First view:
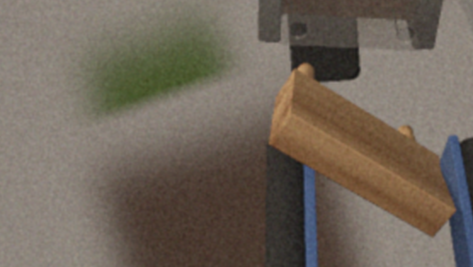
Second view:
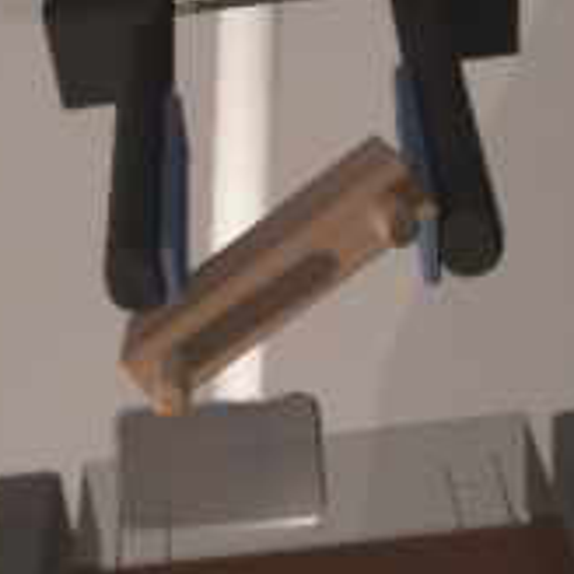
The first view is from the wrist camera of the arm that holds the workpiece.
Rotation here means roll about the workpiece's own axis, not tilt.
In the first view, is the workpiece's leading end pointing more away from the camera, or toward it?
away
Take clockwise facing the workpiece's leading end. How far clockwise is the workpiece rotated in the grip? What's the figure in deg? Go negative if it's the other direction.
-30
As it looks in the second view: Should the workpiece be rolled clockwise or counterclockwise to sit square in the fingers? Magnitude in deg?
30° clockwise
